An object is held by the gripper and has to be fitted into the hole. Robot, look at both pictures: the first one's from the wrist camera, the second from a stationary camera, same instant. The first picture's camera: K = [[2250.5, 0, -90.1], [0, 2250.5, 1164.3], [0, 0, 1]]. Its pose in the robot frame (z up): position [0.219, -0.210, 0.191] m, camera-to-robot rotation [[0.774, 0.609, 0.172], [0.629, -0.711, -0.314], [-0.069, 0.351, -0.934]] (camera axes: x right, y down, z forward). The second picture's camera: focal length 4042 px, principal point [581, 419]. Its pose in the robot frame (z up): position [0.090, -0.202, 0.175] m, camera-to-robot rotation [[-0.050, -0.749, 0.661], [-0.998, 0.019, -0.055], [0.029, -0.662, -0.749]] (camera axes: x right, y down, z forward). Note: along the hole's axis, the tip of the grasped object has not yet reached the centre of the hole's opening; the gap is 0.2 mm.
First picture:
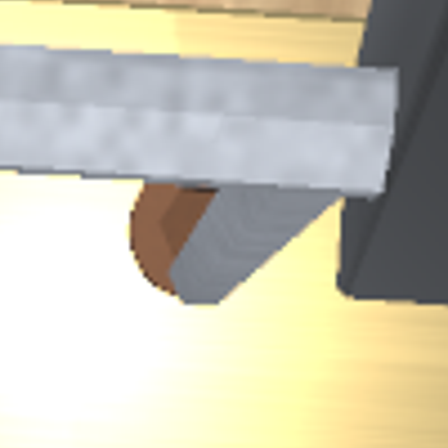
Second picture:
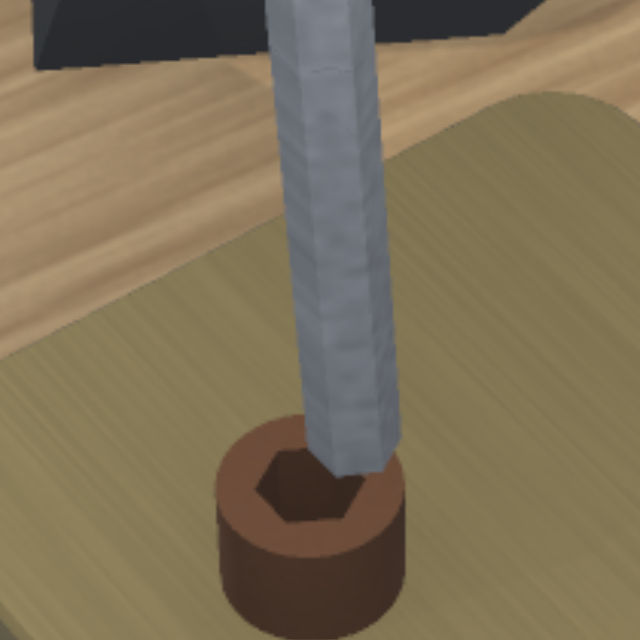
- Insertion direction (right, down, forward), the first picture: [0.07, -0.35, 0.93]
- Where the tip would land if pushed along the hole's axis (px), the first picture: [201, 274]
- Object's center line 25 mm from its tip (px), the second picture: [326, 95]
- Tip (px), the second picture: [355, 446]
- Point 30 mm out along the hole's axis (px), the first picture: [226, 204]
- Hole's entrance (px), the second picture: [310, 484]

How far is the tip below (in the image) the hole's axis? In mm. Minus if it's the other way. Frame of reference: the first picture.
+3.2

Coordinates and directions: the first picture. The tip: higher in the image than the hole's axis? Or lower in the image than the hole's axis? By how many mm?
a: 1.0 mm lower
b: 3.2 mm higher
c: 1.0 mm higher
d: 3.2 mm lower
d
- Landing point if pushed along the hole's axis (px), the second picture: [355, 449]

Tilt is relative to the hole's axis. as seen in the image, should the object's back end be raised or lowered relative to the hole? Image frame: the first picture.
it should be lowered.

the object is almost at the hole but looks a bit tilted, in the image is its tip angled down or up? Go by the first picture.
its tip is angled down.
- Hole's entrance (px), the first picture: [199, 225]

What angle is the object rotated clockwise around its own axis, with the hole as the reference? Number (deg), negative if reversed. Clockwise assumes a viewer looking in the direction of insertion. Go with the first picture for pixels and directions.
0
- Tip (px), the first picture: [201, 274]
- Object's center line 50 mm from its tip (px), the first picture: [262, 202]
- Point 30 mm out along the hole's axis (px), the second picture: [295, 42]

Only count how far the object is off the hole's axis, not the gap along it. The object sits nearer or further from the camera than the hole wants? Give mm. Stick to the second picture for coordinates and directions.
Further, 2.2 mm.
